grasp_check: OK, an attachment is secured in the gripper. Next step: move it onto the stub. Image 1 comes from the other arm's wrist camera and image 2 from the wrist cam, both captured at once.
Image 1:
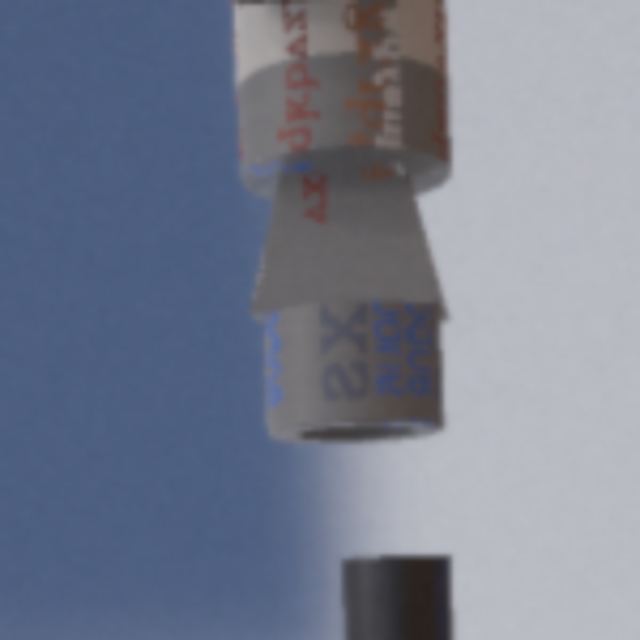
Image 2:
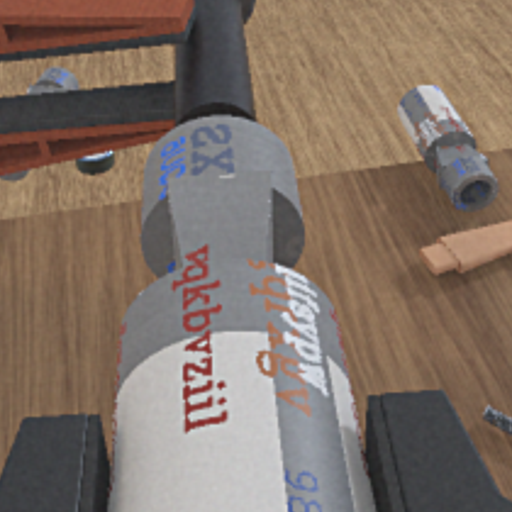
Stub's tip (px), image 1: (395, 557)
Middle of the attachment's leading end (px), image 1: (356, 433)
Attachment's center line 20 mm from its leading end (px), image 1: (349, 245)
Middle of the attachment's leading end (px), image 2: (218, 176)
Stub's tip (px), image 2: (216, 137)
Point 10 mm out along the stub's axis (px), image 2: (219, 181)
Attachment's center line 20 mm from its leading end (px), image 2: (226, 289)
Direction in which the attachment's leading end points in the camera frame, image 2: [-0.04, -0.55, 0.83]
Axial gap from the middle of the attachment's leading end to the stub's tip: 14 mm
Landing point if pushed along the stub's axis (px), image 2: (214, 116)
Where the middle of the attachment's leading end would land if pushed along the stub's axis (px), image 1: (362, 559)
